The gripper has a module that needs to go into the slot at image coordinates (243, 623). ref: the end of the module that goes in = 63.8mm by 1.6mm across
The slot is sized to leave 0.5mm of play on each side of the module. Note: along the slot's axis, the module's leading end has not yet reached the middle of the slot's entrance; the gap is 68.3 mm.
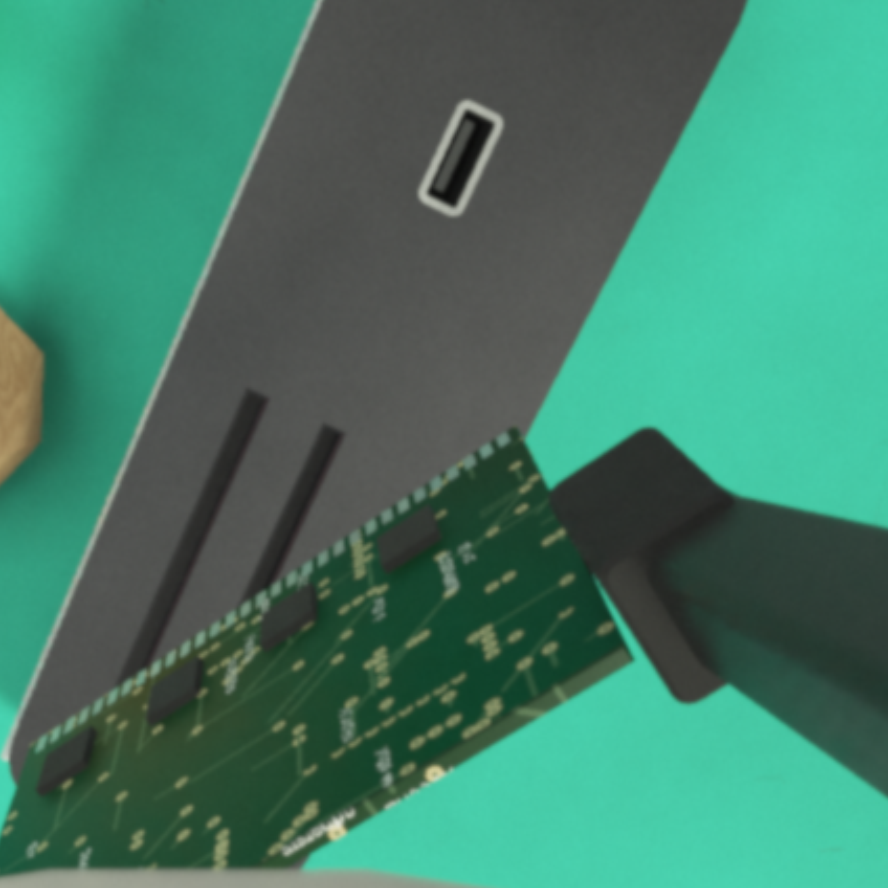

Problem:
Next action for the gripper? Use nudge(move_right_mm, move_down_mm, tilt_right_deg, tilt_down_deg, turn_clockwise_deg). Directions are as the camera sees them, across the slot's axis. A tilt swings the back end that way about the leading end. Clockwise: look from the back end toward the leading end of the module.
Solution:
nudge(-2.7, 24.5, 2, -4, -30)
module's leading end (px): (264, 598)
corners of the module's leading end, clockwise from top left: (38, 738), (505, 430), (514, 443), (47, 749)
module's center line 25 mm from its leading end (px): (260, 693)
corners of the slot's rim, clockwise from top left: (324, 429), (340, 436), (169, 799), (154, 793)
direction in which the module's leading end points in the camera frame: [0.02, -0.45, 0.89]
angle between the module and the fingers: 3 degrees
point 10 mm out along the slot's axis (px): (243, 643)
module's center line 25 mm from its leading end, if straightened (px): (267, 675)
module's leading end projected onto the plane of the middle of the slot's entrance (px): (260, 465)
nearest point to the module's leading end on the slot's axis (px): (240, 805)
